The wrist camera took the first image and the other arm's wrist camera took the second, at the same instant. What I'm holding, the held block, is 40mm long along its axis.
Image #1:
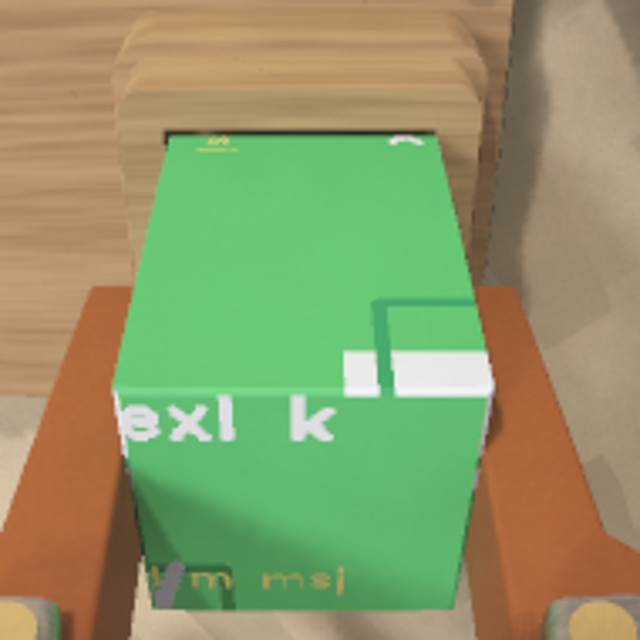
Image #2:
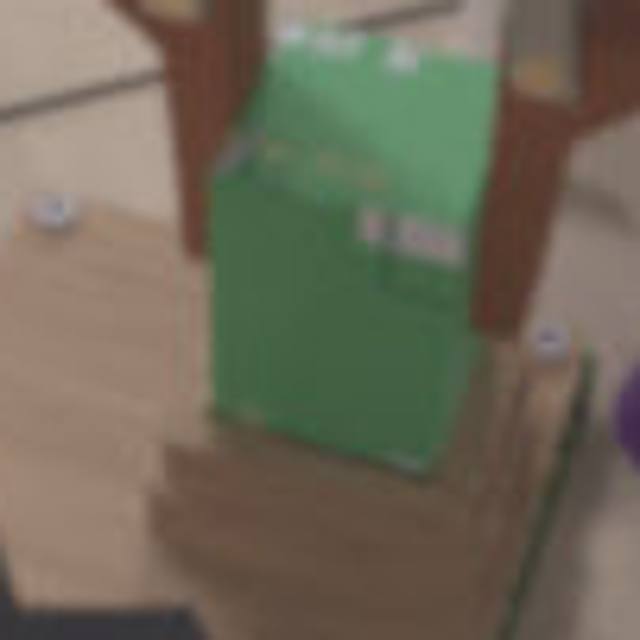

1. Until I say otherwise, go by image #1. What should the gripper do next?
It's lined up and straight, so push it straight in.
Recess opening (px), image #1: (300, 243)
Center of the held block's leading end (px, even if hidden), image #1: (303, 244)
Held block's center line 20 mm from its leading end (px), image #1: (303, 360)
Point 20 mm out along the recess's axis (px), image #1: (301, 358)
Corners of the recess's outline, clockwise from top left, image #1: (163, 130), (436, 129), (418, 341), (181, 342)
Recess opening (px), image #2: (353, 363)
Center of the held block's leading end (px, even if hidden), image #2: (356, 363)
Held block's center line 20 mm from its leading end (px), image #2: (364, 247)
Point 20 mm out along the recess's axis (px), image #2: (363, 248)
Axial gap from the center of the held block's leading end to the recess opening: 0 mm
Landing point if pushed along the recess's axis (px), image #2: (356, 364)
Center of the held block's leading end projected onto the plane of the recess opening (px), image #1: (303, 243)
